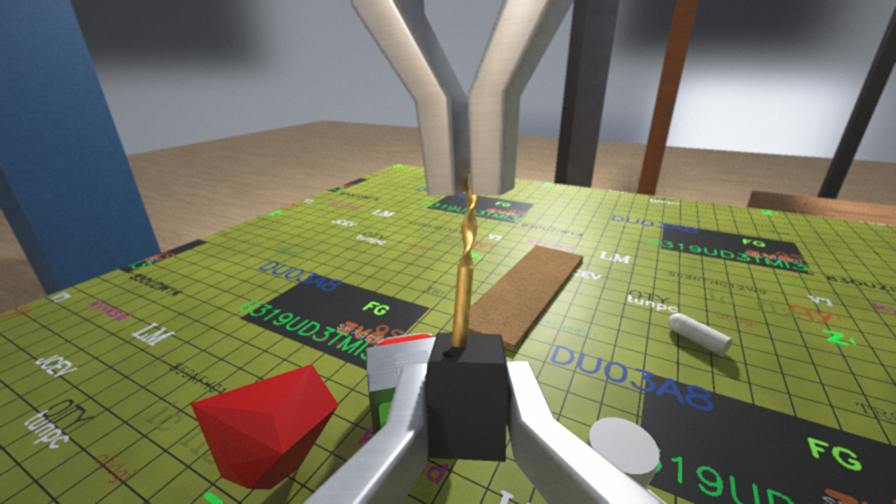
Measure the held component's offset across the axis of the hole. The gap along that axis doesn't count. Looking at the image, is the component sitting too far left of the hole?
No
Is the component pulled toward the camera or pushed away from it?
pushed
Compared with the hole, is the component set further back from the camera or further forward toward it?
Further back
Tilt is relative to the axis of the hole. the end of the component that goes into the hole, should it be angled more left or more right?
right
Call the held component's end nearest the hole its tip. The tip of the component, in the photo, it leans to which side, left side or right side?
left
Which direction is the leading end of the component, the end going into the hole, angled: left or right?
left
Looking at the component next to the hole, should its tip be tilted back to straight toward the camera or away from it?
Its tip should be tilted back toward the camera.
